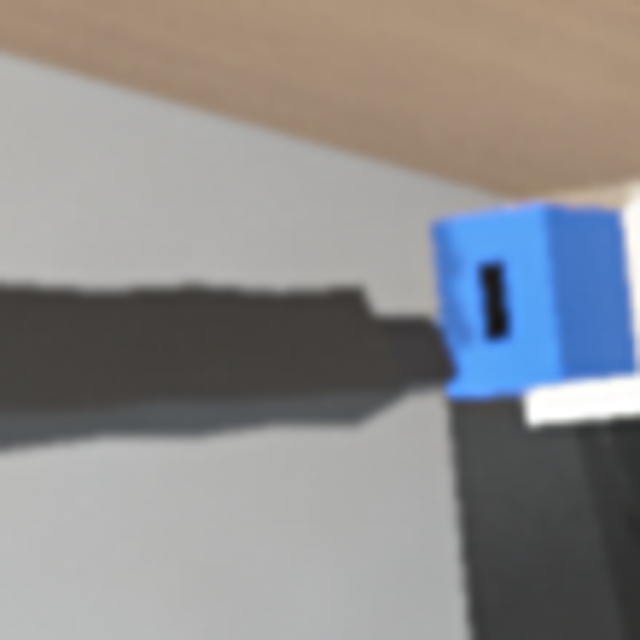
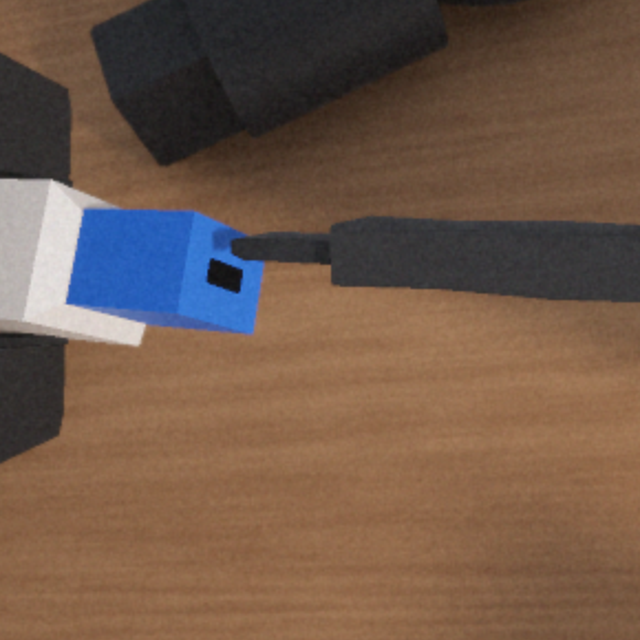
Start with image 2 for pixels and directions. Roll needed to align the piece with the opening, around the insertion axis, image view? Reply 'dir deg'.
cw 20.2
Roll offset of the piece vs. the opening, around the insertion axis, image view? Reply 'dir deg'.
ccw 20.2
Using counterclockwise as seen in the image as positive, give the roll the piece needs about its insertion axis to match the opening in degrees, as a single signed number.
-20.2
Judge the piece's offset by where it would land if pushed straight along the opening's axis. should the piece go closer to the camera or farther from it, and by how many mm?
farther from the camera, 2.0 mm
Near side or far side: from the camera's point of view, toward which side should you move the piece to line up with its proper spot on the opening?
Far side
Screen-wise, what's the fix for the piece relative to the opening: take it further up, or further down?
Take it further down on the screen.
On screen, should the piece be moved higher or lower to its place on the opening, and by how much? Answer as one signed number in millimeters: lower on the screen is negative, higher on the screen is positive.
-2.1 mm
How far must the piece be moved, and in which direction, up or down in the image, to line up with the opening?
2.1 mm down
